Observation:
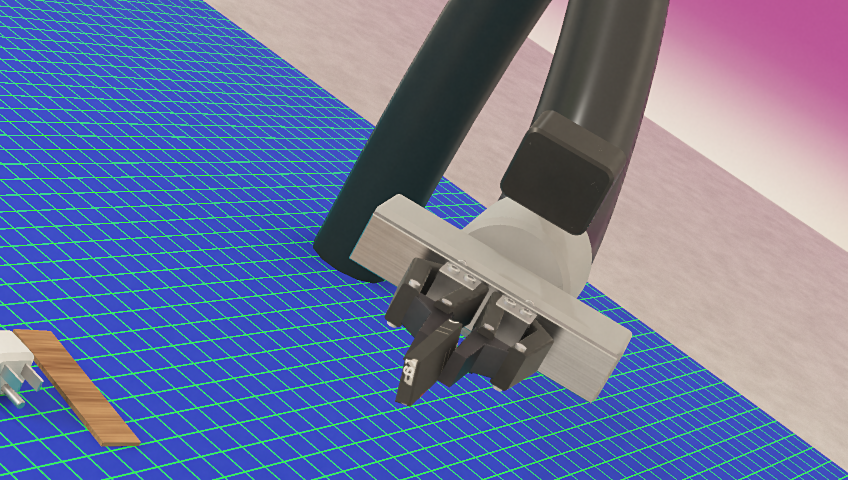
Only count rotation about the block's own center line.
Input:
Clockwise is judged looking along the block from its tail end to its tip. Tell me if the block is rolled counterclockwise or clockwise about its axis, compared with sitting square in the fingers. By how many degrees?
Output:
Clockwise, 15 degrees
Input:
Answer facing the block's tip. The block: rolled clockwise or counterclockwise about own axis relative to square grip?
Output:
Counterclockwise
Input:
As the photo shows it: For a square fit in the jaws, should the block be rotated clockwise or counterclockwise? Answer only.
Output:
Clockwise
